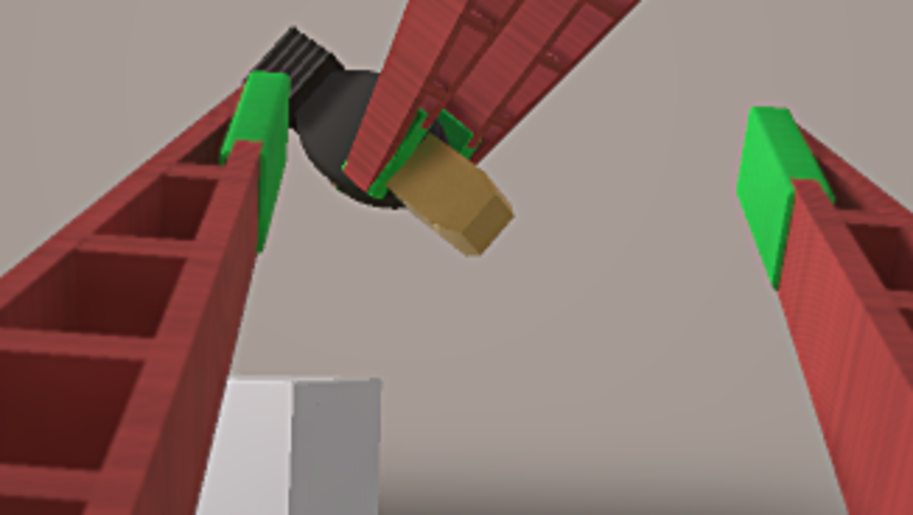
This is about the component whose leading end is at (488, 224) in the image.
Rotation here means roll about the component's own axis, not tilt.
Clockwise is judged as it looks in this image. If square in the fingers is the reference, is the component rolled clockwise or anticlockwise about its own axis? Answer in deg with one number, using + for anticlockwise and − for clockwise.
-17

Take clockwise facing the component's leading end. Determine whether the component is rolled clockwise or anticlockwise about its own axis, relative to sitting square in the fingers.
Clockwise

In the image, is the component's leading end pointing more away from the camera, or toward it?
Toward
